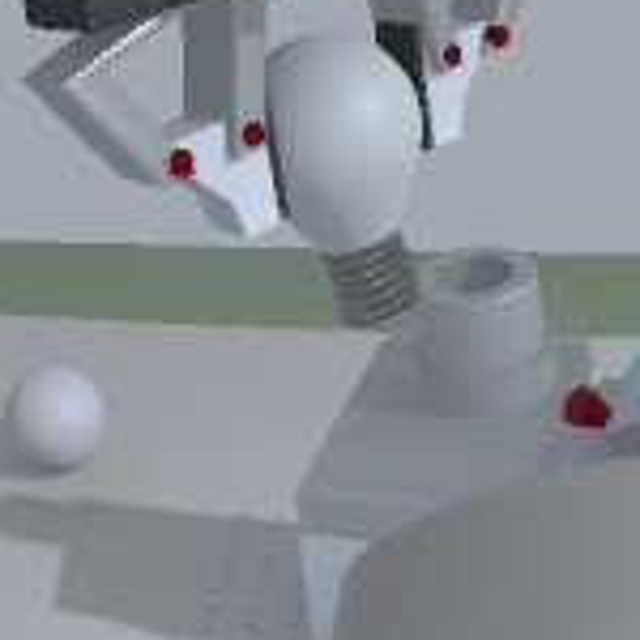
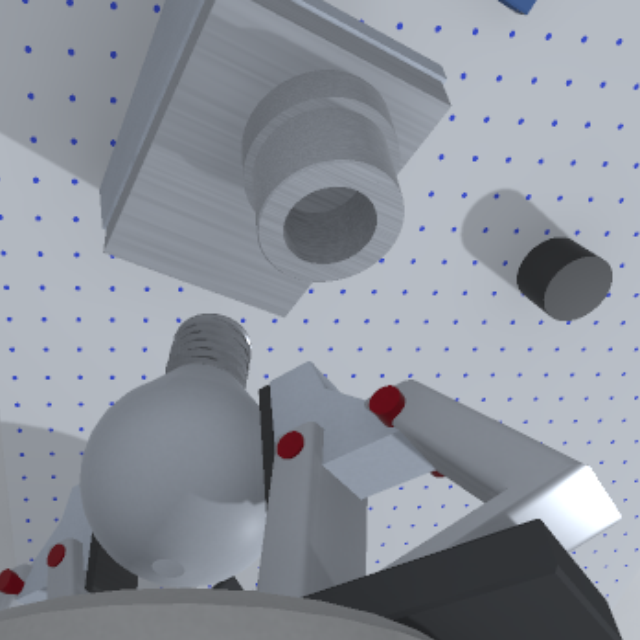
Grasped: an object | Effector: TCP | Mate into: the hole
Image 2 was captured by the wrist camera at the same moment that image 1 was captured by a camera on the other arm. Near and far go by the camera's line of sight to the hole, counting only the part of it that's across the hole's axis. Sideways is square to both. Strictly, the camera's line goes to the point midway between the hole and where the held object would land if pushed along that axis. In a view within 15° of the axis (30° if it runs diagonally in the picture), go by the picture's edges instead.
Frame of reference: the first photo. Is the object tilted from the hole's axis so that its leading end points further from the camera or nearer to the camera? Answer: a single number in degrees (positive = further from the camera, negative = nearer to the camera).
-7
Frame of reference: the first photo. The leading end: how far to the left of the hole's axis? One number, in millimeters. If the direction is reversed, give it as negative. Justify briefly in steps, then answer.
Leading end at [383, 311], hole at [475, 273]
Gap along the axis ≈ 8.0 mm
Pushed straight in, it lands at [390, 345]
Its miss has a component of 95.4 px to the left
Scale that way ≈ 4.62 px/mm
Offset = 95.4 / 4.62 = 20.6 mm
=> 20.6
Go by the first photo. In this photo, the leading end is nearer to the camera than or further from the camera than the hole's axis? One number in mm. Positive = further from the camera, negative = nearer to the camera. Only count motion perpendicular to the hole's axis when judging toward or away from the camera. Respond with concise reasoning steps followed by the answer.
The first photo: leading end at [383, 311], hole at [475, 273]
The second photo: leading end at [212, 343], hole at [329, 227]
Let g be the gap along the axis, d the offset away from the first photo's camera, and s the offset to the right in the first photo
s ≈ -20.7 mm
In the first photo it looks -5.1 mm out along the axis: 0.88 g + 0.47 d + 0.02 s = -5.1
In the second photo it looks 17.8 mm out along the axis: 0.62 g - 0.74 d + 0.27 s = 17.8
Solving: g = 8.0 mm, d = -24.9 mm
=> -24.9
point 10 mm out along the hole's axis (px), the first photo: [470, 233]
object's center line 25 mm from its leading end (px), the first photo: [346, 196]
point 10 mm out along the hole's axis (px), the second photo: [335, 261]
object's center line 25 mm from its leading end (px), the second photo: [196, 425]
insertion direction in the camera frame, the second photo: [0.01, -0.81, 0.59]
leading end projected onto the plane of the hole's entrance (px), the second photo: [212, 316]
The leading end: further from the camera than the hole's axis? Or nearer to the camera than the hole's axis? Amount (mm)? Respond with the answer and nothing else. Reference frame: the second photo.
20.2 mm further
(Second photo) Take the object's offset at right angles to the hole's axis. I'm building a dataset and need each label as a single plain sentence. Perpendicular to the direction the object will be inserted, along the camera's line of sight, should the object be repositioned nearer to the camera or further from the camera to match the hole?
It should be repositioned nearer to the camera.
